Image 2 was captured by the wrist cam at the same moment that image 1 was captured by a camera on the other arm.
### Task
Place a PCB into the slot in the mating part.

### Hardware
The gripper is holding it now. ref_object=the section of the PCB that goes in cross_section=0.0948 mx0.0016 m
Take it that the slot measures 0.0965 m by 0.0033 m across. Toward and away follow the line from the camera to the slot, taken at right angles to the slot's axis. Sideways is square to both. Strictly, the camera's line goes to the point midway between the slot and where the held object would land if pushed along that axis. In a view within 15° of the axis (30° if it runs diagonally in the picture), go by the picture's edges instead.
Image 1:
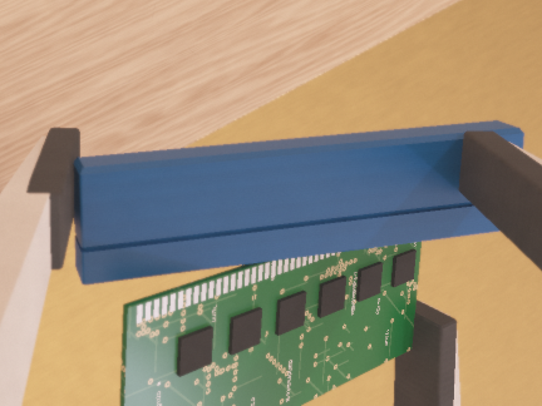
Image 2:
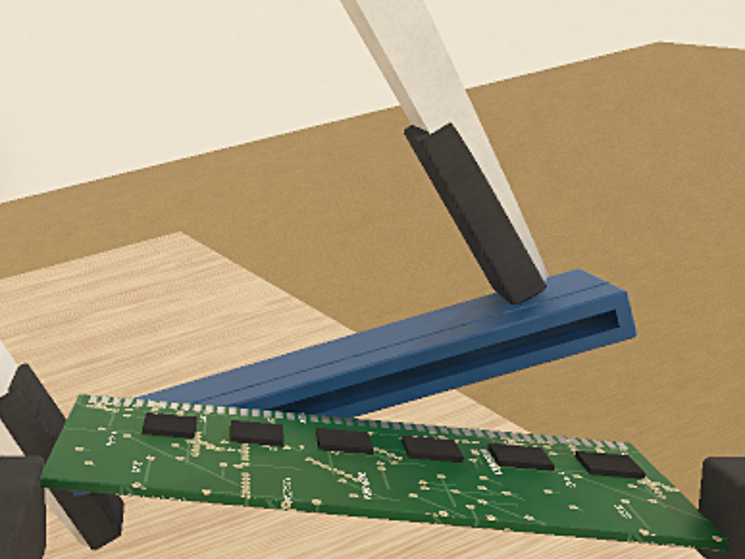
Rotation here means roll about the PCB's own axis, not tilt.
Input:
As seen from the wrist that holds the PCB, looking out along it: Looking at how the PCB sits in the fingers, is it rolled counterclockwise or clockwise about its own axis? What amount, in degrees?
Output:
Clockwise, 4°
